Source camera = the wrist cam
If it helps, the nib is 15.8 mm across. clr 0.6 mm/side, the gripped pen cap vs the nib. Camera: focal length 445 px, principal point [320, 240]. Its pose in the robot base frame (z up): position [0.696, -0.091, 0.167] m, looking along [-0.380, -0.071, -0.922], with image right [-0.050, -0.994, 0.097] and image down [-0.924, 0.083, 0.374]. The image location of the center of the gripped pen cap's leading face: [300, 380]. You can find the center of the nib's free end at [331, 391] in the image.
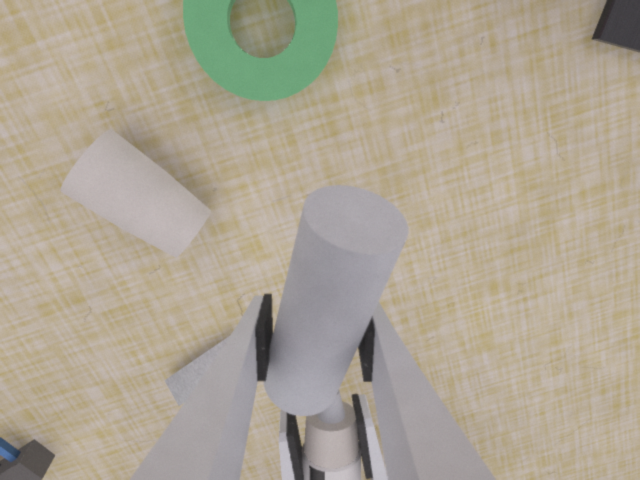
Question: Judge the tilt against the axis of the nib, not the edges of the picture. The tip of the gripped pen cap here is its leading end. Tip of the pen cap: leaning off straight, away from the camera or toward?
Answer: Away

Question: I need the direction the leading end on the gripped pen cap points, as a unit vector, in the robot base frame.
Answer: [-0.92, 0.23, -0.33]

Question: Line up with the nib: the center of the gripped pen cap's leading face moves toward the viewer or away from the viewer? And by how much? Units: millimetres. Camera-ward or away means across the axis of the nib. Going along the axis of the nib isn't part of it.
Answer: 3.3 mm away

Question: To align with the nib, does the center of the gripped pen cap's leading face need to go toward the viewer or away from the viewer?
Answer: Away

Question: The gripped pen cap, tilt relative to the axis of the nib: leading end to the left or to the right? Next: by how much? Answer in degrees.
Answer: 12° left

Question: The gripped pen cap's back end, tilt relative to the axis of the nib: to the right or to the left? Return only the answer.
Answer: Right

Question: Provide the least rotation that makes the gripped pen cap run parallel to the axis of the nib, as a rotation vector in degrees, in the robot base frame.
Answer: [3, 27, 11]

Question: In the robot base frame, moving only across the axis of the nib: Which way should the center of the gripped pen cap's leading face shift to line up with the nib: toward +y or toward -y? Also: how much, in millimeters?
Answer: 8.4 mm -y
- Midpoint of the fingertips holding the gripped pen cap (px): [315, 316]
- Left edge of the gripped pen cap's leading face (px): [263, 376]
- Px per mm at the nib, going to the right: 3.6
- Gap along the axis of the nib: 5.7 mm
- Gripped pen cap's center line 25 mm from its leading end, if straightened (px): [298, 292]
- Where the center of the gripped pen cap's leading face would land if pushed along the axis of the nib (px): [301, 399]
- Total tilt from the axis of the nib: 29°
